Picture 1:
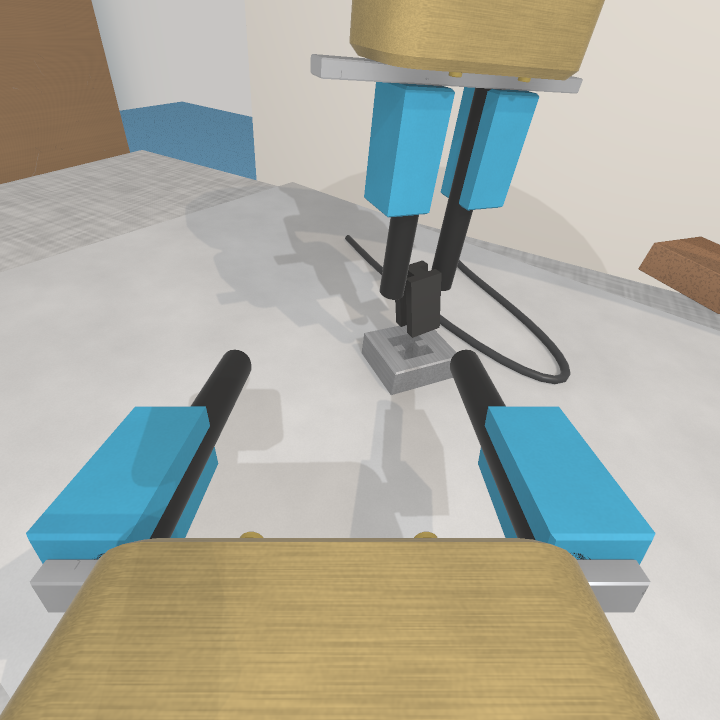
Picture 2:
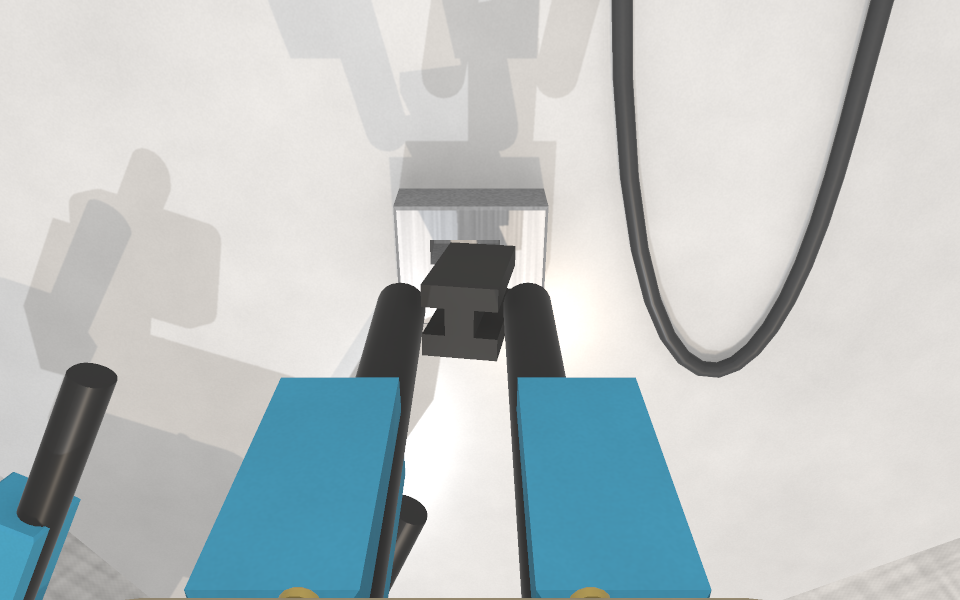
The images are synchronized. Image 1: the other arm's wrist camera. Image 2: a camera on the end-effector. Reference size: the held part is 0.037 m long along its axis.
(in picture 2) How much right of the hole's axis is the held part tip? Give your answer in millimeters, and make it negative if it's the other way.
5

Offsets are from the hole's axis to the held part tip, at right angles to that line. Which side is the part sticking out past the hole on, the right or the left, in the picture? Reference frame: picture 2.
right

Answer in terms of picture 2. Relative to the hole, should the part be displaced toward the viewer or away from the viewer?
Away from the viewer

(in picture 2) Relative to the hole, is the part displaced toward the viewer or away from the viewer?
Toward the viewer

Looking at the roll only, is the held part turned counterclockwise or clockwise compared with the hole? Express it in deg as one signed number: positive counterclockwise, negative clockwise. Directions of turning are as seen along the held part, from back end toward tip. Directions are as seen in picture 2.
0

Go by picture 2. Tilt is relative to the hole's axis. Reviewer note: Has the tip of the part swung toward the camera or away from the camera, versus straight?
The tip has swung 6° away from the camera.

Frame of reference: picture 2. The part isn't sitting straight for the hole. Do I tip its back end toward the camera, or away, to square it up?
Away

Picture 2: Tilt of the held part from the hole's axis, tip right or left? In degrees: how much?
10° right

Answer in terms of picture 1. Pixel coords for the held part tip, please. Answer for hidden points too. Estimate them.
(417, 325)

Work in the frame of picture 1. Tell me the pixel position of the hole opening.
(410, 345)

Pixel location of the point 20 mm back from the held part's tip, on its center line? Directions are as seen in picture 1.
(417, 297)

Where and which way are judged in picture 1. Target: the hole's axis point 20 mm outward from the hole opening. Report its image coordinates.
(416, 319)

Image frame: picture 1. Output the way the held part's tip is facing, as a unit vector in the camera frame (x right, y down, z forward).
[0.10, 0.77, 0.63]

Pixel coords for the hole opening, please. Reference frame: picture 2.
(465, 271)

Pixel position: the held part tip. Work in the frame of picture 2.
(482, 275)

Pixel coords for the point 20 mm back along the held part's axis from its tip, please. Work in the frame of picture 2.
(471, 299)

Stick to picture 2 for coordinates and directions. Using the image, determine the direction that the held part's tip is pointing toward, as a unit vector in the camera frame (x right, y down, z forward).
[0.16, -0.36, 0.92]

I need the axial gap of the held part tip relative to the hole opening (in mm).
11

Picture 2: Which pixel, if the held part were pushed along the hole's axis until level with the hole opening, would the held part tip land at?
(482, 259)

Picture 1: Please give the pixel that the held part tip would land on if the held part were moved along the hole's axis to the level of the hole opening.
(414, 339)

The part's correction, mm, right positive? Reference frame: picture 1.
-1 mm

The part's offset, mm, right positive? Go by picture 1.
1 mm
